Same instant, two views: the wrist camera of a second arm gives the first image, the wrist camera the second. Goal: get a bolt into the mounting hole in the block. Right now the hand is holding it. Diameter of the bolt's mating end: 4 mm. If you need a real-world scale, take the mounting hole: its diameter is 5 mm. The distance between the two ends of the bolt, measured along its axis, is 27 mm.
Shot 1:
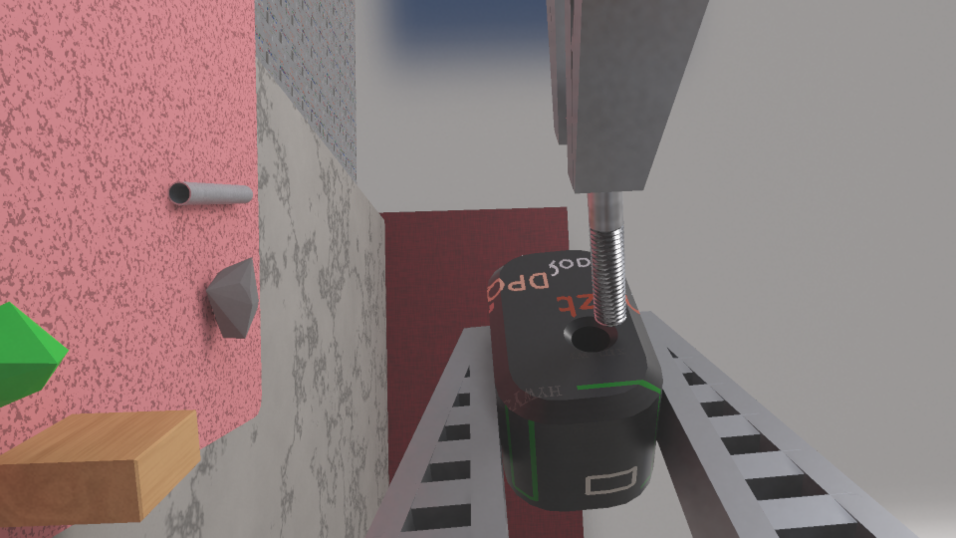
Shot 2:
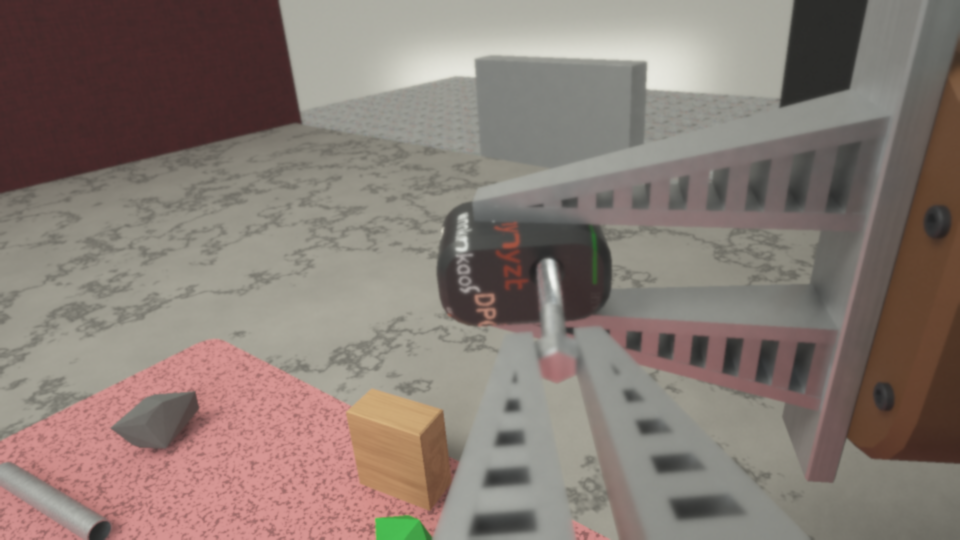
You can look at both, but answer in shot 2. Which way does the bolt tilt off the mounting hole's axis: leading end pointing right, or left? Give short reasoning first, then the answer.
Leading end at (547, 267)
20 mm back along its center line: (554, 336)
If it were straight, that would be at (559, 330)
The difference has a component of 6.0 px left
At about 6.43 px/mm, that's 6.0 / 6.43 = 0.9 mm
Its tail end leans asin(0.9 / 20) = 3° that way, so its leading end points right
=> Right

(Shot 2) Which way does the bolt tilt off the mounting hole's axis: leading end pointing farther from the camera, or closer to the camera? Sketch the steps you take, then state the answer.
If it were straight, the bolt would be seen about 30° from end-on
It's seen about 33° from end-on
Its tail end leans 33 - 30 = 3° farther from the camera, so its leading end points closer to the camera
=> Closer

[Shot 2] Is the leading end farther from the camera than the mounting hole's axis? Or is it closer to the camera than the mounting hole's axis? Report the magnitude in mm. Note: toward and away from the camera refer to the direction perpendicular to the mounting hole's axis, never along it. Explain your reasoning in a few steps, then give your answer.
Shot 2: leading end at (547, 267), mounting hole at (547, 272)
Shot 1: leading end at (610, 317), mounting hole at (590, 333)
Let g be the gap along the axis, d the offset away from shot 2's camera, and s the offset to the right in shot 2
s ≈ 0.3 mm
In shot 2 it looks -0.9 mm out along the axis: 0.5 g + 0.86 d = -0.9
In shot 1 it looks 2.1 mm out along the axis: 0.75 g - 0.21 d - 0.63 s = 2.1
Solving: g = 2.4 mm, d = -2.4 mm
=> Closer, 2.4 mm
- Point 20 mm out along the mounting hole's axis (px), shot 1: (593, 196)
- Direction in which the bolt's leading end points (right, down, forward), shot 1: [0.15, 0.83, 0.54]
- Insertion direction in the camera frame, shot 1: [0.09, 0.82, 0.57]
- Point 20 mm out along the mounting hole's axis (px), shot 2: (558, 334)
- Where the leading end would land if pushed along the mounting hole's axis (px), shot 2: (546, 261)
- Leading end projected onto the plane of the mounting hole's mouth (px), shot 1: (609, 331)

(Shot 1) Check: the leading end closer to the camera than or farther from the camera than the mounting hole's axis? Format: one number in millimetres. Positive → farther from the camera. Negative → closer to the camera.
0.6

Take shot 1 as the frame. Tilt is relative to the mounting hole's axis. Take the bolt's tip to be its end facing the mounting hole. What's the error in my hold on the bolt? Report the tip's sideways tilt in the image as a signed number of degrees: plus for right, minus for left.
4°

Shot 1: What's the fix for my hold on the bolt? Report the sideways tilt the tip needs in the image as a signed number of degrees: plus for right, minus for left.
-4°
